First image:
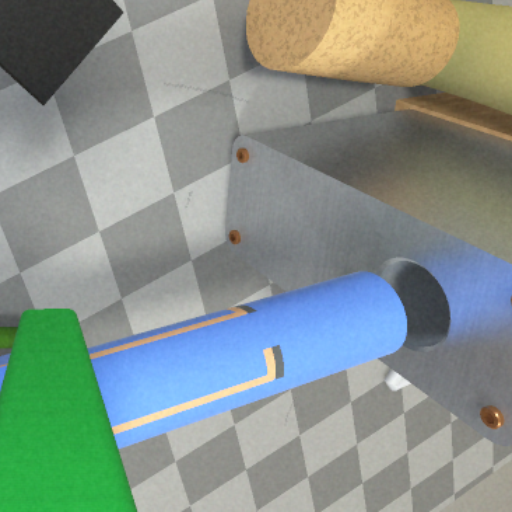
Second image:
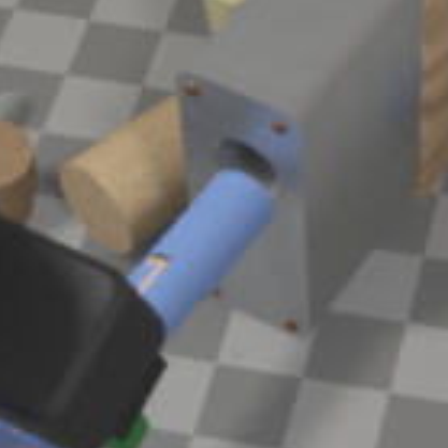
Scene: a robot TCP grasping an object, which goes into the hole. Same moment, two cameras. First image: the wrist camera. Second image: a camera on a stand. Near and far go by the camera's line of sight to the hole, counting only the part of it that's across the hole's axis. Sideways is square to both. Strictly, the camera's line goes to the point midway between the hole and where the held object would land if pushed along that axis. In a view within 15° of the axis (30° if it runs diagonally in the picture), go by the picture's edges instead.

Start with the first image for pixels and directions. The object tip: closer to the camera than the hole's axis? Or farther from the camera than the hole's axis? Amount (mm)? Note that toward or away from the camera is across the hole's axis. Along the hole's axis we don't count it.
5 mm farther

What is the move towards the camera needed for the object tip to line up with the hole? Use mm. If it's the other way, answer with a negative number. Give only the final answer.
5

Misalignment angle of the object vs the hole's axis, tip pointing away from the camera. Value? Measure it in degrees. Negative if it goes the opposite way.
1.1

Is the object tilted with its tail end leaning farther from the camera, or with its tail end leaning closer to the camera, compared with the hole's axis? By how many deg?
1.1° closer
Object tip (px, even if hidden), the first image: (378, 310)
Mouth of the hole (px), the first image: (408, 304)
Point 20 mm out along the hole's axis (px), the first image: (334, 326)
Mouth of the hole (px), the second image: (245, 168)
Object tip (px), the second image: (248, 192)
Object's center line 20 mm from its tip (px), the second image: (205, 244)
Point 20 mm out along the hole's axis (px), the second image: (202, 221)
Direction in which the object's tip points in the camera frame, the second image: [0.49, -0.67, 0.56]
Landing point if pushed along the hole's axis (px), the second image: (255, 183)
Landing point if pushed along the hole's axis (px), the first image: (391, 306)
